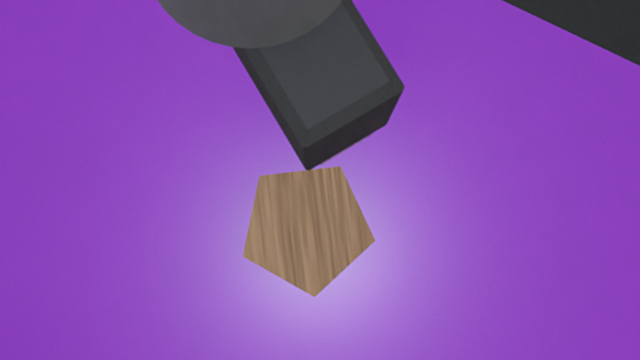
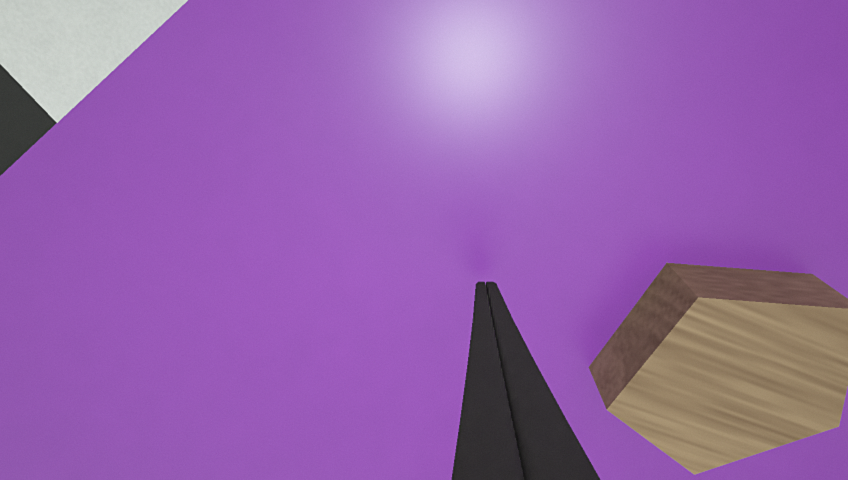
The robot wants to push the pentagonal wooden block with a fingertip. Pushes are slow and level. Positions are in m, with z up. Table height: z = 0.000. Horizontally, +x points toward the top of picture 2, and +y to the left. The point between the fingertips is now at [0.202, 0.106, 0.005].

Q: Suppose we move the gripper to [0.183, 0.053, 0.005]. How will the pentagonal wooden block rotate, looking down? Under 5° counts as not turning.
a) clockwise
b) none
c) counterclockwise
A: b

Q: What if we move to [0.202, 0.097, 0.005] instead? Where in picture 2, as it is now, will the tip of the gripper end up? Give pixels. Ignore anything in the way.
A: [525, 289]

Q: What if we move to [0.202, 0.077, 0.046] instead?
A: [713, 446]
